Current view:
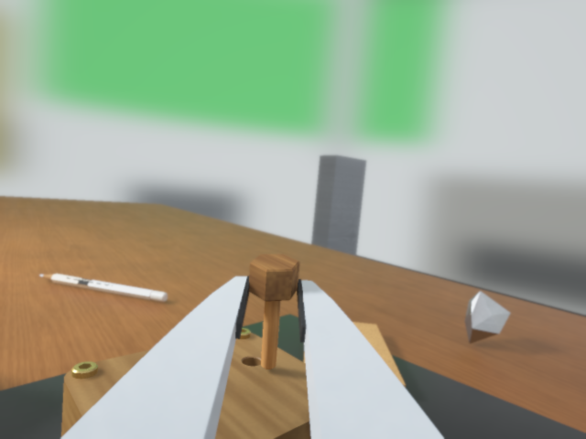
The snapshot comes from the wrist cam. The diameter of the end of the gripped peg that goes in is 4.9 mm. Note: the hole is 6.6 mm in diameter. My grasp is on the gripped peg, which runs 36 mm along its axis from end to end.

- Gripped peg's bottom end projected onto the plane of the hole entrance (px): (268, 370)
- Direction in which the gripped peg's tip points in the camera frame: [-0.07, 0.97, 0.25]
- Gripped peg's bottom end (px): (268, 366)
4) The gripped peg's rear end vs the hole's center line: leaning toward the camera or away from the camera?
Toward
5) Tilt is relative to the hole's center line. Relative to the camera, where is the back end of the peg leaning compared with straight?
Toward the camera
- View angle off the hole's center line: 64 degrees
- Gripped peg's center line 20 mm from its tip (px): (272, 310)
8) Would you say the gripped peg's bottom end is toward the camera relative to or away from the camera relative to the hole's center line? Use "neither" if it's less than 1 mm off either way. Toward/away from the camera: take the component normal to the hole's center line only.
Toward
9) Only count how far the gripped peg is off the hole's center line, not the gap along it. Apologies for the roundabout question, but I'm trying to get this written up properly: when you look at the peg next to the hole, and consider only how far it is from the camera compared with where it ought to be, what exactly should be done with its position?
Move it farther from the camera
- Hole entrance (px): (252, 360)
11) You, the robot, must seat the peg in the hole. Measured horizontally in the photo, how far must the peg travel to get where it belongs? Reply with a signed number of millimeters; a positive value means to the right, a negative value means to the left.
-6 mm
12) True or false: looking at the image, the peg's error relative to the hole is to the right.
True
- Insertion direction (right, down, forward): [-0.09, 0.99, 0.08]
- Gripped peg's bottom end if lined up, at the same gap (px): (252, 357)
